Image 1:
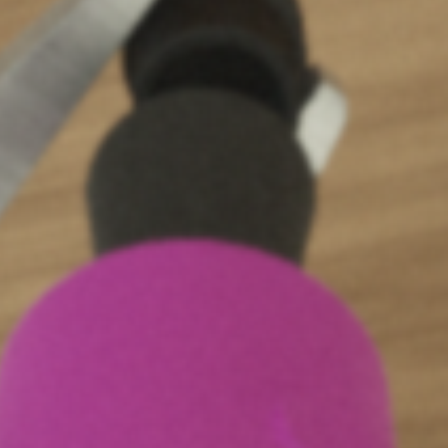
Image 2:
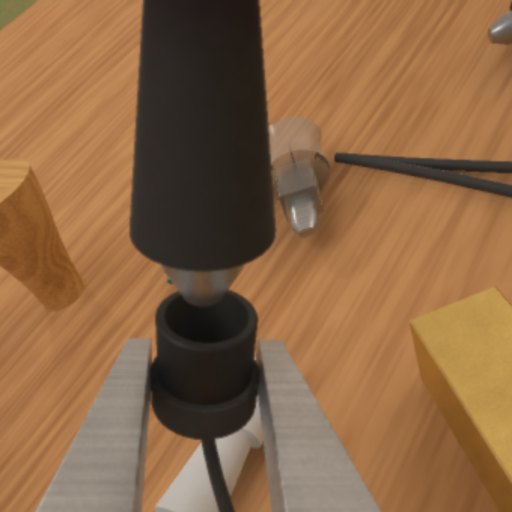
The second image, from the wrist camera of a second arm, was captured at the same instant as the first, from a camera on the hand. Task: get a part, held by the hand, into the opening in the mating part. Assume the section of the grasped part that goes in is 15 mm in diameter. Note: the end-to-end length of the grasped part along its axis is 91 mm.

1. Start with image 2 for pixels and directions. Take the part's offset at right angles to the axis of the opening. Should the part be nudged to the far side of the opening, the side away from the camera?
Yes
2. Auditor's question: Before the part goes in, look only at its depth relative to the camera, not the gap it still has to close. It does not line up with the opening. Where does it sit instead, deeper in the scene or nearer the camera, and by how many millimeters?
Nearer the camera, 1.5 mm
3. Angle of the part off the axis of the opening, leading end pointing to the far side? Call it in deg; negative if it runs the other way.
1.2
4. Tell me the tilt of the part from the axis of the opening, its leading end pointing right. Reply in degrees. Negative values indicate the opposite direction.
1.5
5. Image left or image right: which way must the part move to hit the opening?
Image right
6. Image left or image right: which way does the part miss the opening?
Image left
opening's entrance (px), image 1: (216, 112)
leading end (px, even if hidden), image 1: (203, 141)
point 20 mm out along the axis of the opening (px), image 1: (220, 191)
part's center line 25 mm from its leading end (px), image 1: (198, 249)
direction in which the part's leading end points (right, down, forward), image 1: [0.02, -0.62, 0.78]
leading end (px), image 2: (203, 293)
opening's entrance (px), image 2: (206, 315)
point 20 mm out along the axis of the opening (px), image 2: (209, 223)
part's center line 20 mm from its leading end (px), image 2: (202, 195)
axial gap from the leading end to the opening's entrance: 6.3 mm
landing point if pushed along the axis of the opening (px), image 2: (202, 320)
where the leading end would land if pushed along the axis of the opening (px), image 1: (203, 117)
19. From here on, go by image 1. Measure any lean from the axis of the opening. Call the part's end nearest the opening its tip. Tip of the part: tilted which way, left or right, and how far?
1.9° to the right
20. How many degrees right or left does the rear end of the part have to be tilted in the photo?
1.9° right.
